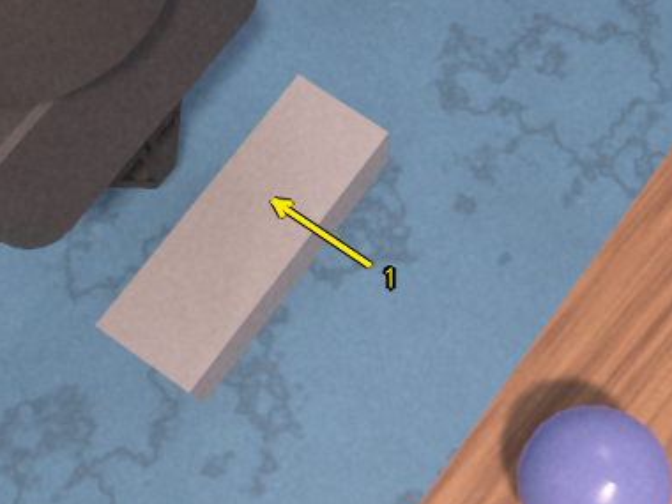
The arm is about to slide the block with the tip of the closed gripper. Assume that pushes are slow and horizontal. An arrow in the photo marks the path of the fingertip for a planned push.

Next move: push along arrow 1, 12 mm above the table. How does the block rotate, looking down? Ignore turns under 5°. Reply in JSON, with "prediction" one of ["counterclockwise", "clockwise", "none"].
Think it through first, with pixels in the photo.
The push goes from (369, 264) to (274, 201).
In the photo, it goes mostly left.
The center of mass is at (251, 237).
The push's line passes above the center of mass.
Pushing left, above the center of mass, turns it counterclockwise.
Answer: {"prediction": "counterclockwise"}
